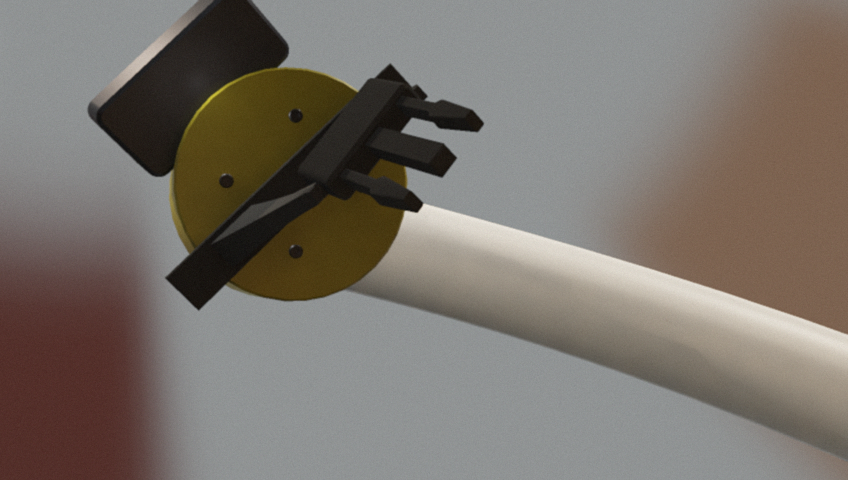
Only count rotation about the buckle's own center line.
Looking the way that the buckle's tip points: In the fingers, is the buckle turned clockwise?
Yes

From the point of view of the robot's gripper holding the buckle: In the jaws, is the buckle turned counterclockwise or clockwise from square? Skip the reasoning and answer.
Clockwise
